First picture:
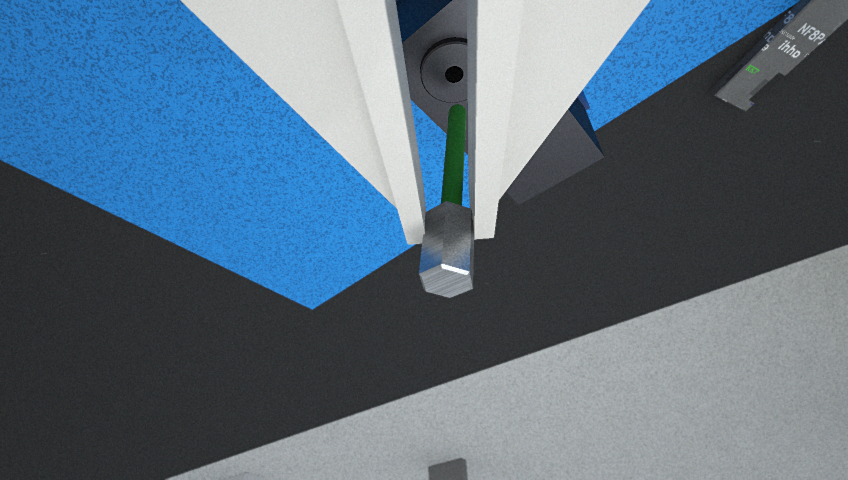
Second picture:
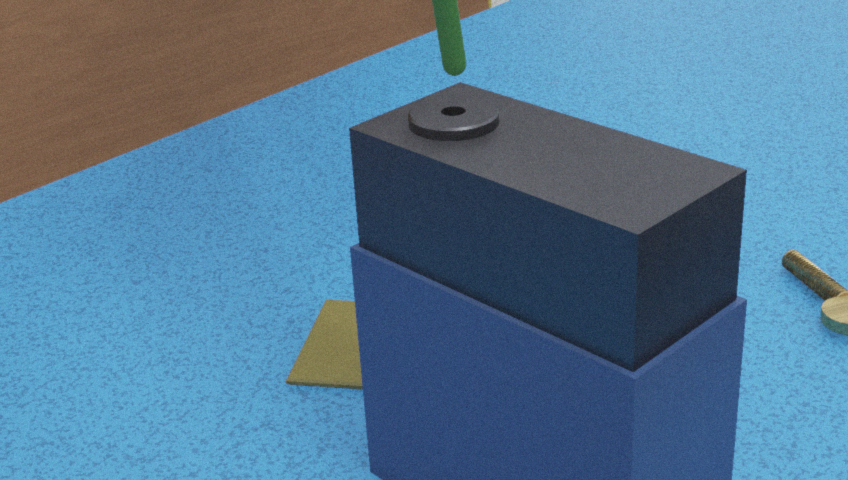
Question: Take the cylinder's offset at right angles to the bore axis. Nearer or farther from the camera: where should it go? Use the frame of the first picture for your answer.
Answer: nearer

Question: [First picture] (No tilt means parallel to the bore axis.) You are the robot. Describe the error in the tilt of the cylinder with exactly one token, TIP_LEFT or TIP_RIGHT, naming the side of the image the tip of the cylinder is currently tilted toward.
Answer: TIP_RIGHT
